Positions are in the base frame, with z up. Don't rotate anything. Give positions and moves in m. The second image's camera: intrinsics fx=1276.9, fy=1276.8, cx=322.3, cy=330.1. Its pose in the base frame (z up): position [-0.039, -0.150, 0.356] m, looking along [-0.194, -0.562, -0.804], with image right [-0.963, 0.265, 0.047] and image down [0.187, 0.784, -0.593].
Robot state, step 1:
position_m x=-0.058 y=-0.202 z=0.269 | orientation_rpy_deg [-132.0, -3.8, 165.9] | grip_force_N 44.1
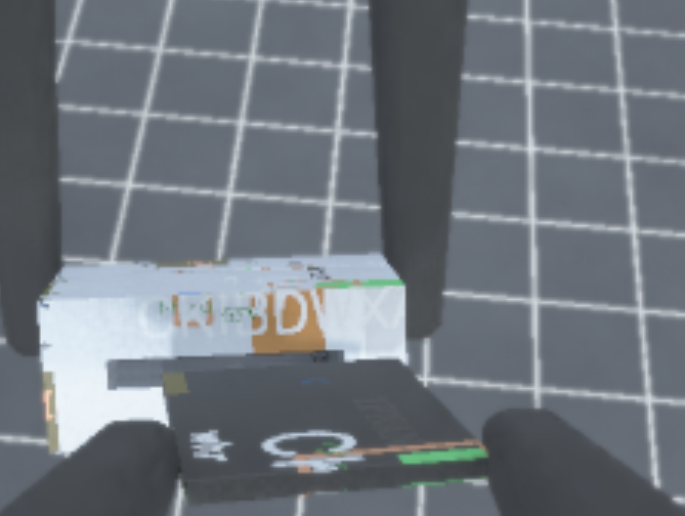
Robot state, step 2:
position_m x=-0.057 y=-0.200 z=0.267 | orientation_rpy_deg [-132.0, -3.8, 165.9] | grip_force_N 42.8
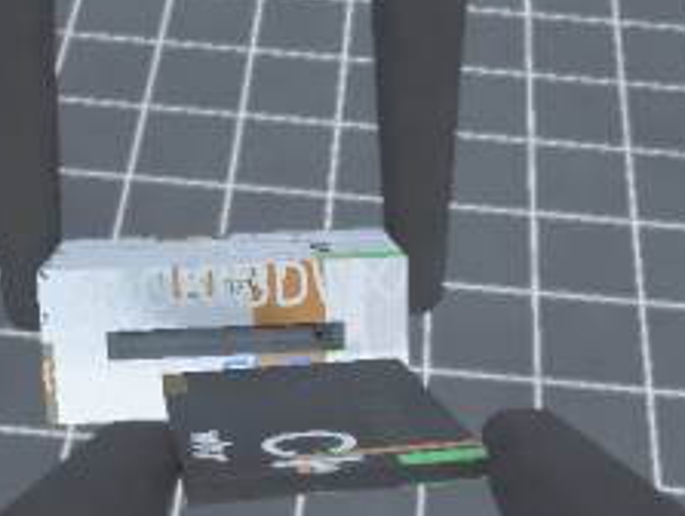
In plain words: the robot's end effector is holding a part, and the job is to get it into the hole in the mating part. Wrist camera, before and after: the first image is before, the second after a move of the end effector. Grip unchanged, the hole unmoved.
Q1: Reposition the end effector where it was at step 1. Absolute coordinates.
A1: x=-0.058 y=-0.202 z=0.269

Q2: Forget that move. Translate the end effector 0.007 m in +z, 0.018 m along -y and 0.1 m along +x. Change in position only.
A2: x=0.100 y=-0.018 z=0.007
